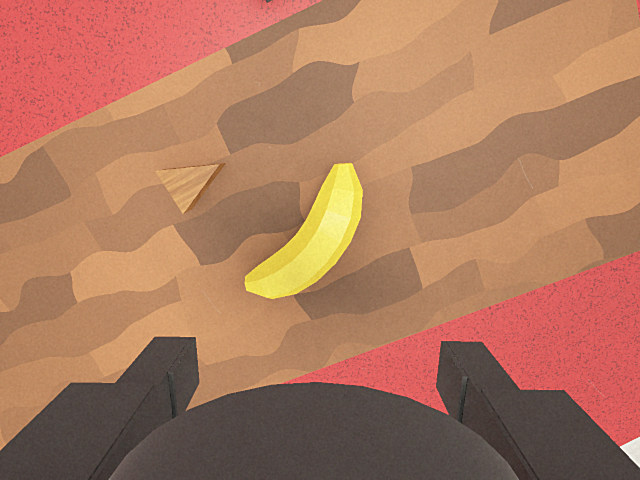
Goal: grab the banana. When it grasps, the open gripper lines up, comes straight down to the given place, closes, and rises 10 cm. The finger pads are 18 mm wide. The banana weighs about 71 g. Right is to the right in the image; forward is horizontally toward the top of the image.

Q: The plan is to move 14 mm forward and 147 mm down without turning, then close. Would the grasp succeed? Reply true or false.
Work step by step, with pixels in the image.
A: Open fingertips: (262, 224) and (375, 225)
Their height above the table: 10 mm
Way in: clear.
The fingers overlap it by 21 mm from their tips.
Width at the pads: 45 mm
Once gripped, the pads press on it about 5° from head-on.
Weight: about 71 g
Center of mass: (311, 244), 17 mm horizontally from the middle of where it's gripped
The pads can hold that.
Answer: true

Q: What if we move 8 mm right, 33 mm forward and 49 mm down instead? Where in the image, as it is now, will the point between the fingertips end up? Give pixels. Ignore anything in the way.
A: (337, 231)

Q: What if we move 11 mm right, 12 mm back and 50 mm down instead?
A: (342, 322)

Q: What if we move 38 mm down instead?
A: (318, 311)

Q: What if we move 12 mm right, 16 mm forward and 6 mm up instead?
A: (357, 328)
